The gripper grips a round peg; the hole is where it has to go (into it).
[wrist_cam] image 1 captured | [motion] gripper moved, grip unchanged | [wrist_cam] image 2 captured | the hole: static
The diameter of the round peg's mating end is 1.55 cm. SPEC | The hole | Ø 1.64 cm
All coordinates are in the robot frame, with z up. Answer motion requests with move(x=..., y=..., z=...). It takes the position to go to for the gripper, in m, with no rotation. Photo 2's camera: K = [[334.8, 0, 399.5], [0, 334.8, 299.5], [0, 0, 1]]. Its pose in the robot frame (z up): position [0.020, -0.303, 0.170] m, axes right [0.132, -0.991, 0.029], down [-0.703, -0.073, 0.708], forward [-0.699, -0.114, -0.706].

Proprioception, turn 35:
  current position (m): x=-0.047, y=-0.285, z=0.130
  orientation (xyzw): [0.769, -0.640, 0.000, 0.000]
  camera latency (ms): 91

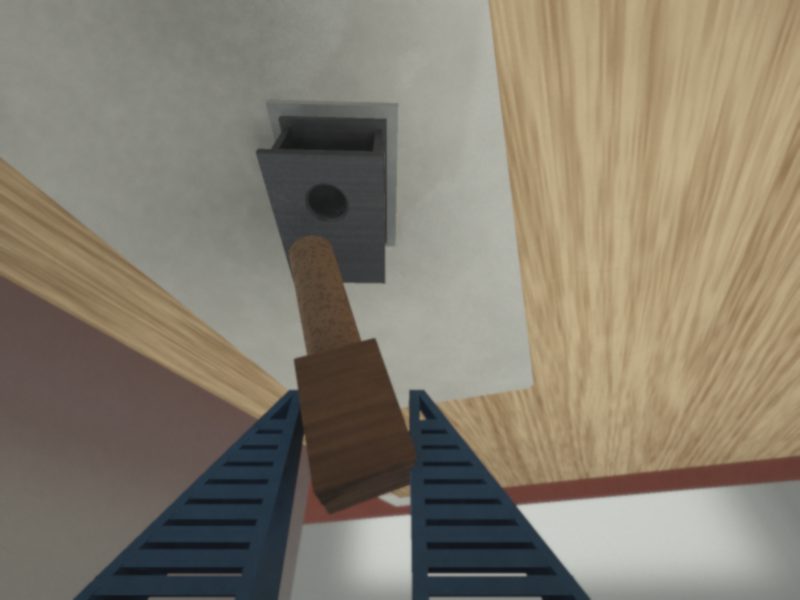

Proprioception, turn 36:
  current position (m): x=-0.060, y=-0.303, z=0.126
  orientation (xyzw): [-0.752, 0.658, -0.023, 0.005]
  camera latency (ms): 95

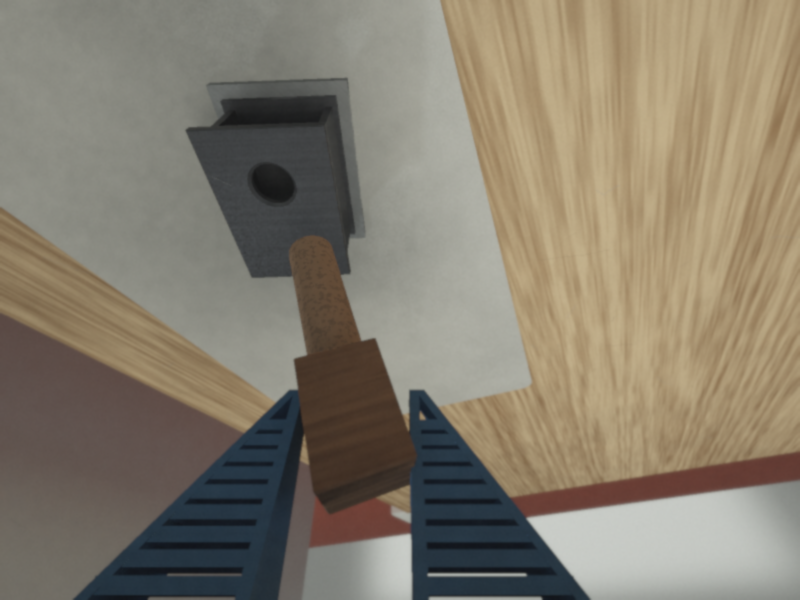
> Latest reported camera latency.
95 ms
